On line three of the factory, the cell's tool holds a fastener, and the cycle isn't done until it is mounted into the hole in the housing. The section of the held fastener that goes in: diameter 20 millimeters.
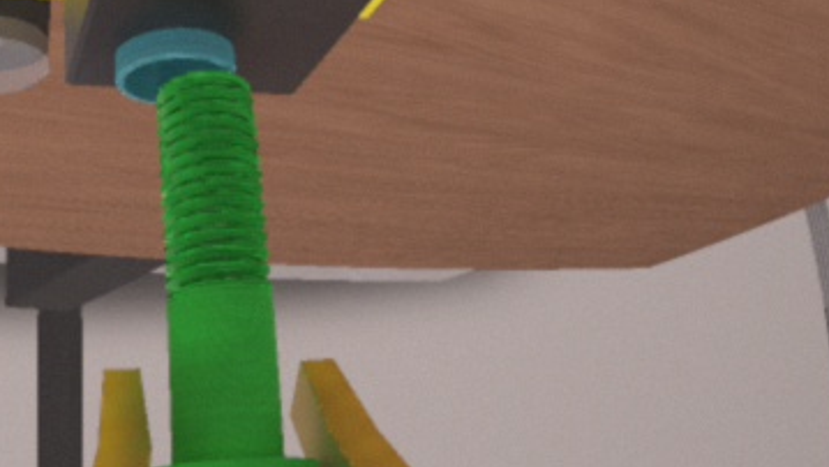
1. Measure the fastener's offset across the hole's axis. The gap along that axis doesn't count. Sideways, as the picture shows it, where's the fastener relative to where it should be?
Too far right
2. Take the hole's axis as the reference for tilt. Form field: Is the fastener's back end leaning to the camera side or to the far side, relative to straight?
The back end leans 7° to the camera side.
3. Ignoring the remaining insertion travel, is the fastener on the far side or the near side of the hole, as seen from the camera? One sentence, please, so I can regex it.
It is on the far side.
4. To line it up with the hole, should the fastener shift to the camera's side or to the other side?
the camera's side
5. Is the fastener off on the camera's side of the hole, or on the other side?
the other side
